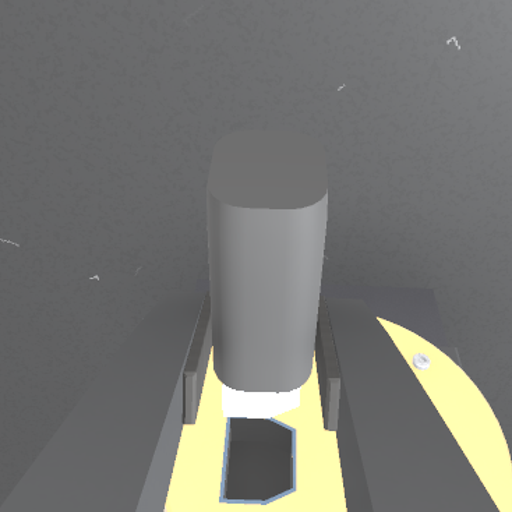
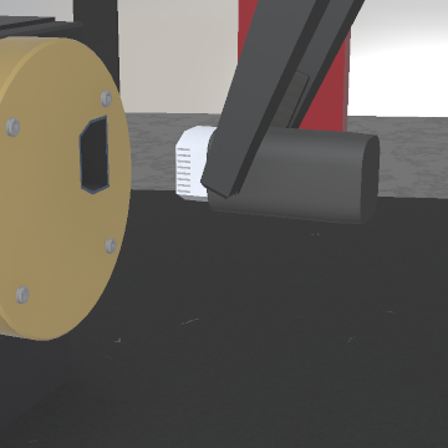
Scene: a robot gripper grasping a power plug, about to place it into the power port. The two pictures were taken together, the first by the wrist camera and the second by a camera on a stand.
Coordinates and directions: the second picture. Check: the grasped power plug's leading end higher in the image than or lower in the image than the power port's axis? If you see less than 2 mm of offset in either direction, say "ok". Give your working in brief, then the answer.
Tip at (186, 164), power port at (94, 156)
Gap along the axis ≈ 26.8 mm
Pushed straight in, it lands at (94, 156)
Its miss has a component of 0.1 px toward the bottom of the picture
Scale that way ≈ 3.78 px/mm
Offset = 0.1 / 3.78 = 0.0 mm
Answer: ok
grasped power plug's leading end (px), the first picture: (262, 376)
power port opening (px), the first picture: (259, 457)
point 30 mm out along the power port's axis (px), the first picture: (263, 365)
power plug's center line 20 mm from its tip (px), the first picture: (264, 301)
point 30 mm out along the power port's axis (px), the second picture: (197, 165)
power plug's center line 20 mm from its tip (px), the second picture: (260, 170)
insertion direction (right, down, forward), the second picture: [-0.90, -0.12, 0.42]
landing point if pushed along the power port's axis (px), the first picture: (259, 457)
